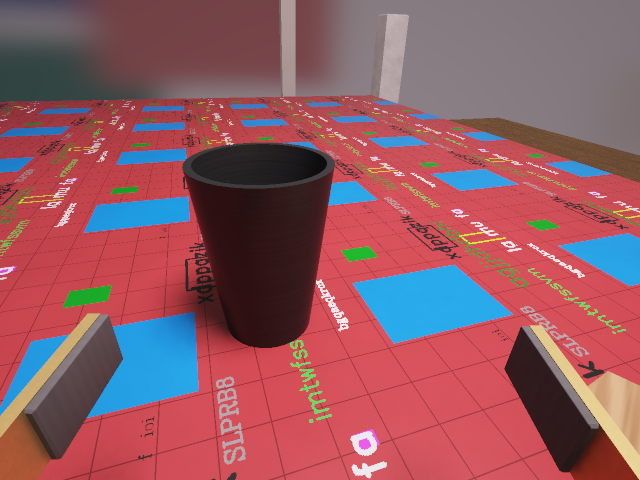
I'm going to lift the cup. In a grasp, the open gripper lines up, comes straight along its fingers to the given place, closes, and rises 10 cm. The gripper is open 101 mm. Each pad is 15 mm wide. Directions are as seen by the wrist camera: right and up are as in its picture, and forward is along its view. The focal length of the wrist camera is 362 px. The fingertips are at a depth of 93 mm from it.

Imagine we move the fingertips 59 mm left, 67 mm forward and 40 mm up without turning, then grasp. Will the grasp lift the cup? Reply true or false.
false

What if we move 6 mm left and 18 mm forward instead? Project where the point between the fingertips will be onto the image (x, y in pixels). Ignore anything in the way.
(295, 325)

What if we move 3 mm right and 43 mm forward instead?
(323, 309)

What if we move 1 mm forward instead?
(315, 340)

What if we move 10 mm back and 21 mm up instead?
(314, 260)

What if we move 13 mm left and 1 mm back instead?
(262, 342)

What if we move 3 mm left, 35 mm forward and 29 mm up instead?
(308, 231)

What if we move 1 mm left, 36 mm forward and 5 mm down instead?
(313, 328)
